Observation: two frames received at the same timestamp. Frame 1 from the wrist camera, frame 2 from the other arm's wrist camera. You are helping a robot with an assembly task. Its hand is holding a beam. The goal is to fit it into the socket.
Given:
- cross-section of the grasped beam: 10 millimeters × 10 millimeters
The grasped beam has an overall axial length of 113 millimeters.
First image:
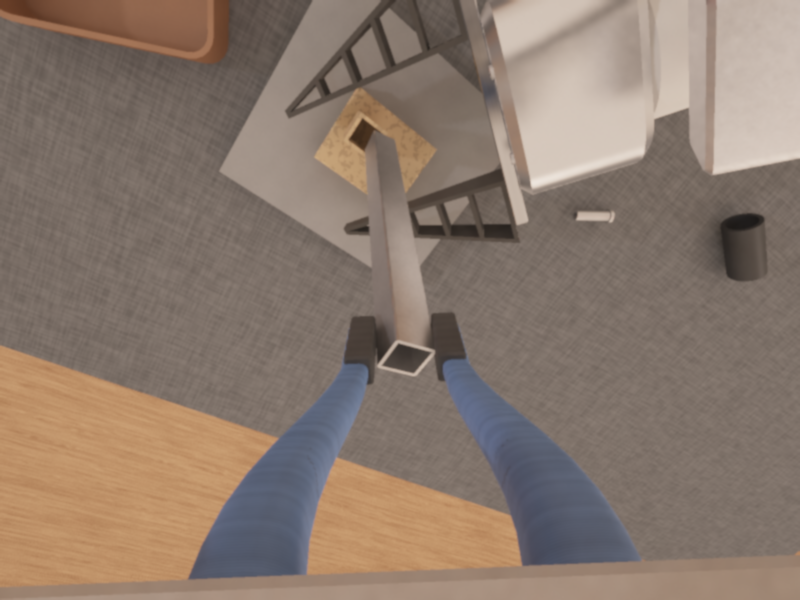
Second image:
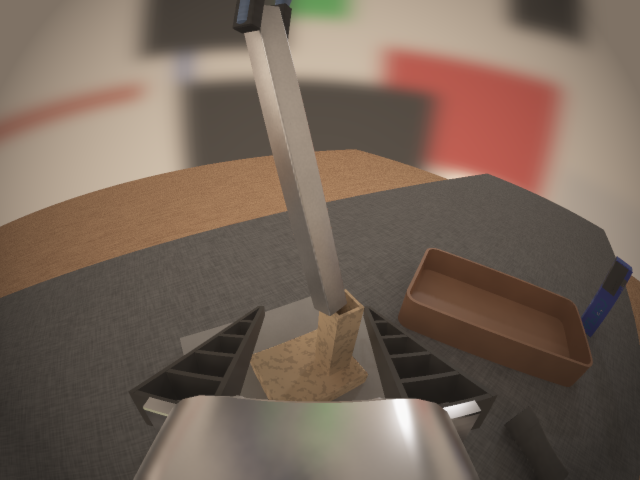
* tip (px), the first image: (379, 145)
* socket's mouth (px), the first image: (365, 137)
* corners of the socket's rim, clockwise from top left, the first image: (362, 117), (383, 134), (368, 155), (348, 140)
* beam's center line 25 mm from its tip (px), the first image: (383, 173)
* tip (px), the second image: (330, 305)
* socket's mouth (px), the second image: (342, 303)
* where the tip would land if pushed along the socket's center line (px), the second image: (330, 309)
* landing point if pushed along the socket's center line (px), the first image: (379, 145)
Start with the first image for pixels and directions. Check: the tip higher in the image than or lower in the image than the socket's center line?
lower
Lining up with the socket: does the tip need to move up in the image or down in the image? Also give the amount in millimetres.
3 mm up
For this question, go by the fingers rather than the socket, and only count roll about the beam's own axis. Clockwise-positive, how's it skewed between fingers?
+29°
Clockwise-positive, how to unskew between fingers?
-29°
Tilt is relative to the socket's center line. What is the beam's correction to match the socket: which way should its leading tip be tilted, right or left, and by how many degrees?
Left, 2 degrees
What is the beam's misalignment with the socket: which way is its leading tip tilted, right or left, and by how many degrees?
Right, 2 degrees
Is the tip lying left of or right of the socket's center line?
right
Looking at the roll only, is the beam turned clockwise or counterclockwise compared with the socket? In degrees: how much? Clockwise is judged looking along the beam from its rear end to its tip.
11° counterclockwise
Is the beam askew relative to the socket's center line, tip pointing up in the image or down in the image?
up
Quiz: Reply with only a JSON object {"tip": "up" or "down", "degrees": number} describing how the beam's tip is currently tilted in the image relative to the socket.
{"tip": "up", "degrees": 18}
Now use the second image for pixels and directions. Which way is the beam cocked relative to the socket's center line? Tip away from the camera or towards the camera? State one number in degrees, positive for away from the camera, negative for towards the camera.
-6
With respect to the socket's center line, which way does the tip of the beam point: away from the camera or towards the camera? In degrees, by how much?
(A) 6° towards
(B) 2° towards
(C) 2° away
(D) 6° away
A
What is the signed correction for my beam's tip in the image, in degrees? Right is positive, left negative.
-17°
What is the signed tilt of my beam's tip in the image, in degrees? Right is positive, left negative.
17°
